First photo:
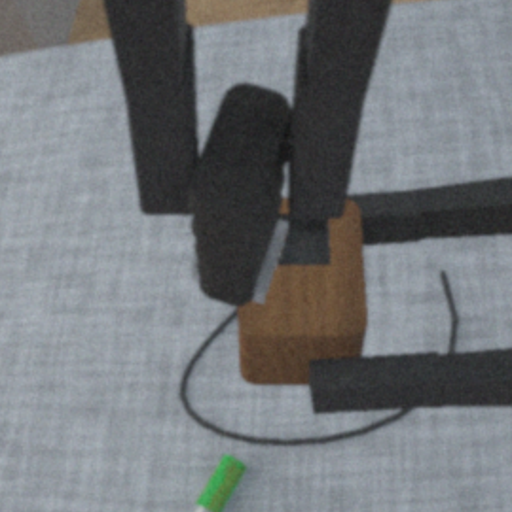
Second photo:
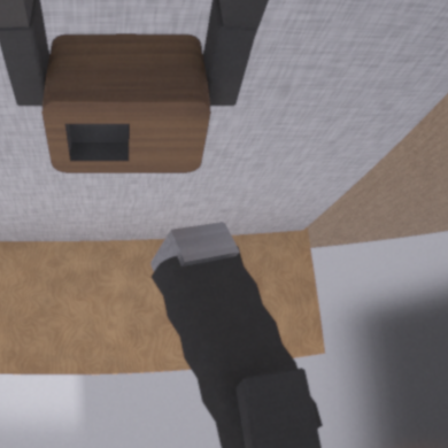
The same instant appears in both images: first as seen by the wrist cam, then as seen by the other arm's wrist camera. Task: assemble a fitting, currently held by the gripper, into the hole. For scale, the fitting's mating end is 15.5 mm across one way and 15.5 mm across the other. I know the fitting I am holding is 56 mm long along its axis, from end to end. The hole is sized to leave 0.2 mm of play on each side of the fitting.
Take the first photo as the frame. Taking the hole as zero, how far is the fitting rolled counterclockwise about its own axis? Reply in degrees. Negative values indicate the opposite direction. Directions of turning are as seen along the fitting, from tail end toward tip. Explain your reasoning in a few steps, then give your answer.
Across its tip, its midline runs from (206, 249) to (273, 270)
Matched to the hole, that would run from (204, 259) to (274, 260)
So it's rolled about 17° clockwise
Final answer: -17
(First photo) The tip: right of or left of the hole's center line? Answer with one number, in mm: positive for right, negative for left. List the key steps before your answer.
Tip at (239, 259), hole at (297, 238)
Gap along the axis ≈ 21.6 mm
Pushed straight in, it lands at (241, 315)
Its miss has a component of 54.7 px left
Scale that way ≈ 4.24 px/mm
Offset = 54.7 / 4.24 = 12.9 mm
Final answer: -12.9
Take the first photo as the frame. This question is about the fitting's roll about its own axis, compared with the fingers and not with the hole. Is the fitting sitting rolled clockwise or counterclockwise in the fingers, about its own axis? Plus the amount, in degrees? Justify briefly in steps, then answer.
Across its tip, its midline runs from (206, 249) to (273, 270)
Square in the fingers, that would run from (204, 259) to (274, 260)
So it's rolled about 17° clockwise
Final answer: clockwise, 17°
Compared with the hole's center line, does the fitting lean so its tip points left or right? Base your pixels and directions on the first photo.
left
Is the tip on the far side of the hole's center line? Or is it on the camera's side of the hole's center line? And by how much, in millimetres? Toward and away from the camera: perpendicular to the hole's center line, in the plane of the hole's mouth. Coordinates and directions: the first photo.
camera's side, 22.5 mm
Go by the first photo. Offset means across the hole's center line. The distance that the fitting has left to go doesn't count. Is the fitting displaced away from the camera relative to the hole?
No
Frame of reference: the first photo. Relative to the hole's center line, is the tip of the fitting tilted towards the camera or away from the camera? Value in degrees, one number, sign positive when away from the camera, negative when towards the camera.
18
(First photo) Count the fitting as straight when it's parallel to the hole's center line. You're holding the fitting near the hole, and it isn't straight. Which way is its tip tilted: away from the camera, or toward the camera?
away
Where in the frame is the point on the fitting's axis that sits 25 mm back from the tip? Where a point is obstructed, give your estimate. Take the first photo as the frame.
(240, 218)
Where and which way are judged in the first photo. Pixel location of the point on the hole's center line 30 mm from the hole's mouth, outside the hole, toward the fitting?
(301, 154)
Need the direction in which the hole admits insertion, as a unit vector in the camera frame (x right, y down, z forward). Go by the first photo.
[0.01, 0.62, 0.78]
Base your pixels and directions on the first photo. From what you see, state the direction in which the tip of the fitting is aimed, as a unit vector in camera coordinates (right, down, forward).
[-0.02, 0.34, 0.94]
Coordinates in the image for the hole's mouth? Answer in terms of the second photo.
(98, 143)
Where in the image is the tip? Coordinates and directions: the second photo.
(186, 241)
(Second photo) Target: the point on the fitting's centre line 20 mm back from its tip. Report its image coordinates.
(217, 310)
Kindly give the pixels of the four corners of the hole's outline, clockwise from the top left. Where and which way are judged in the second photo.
(64, 123), (129, 123), (129, 161), (69, 161)
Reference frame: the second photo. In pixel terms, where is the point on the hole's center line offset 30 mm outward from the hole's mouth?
(94, 249)
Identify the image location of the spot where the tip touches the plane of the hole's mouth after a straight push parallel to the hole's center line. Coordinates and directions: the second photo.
(181, 172)
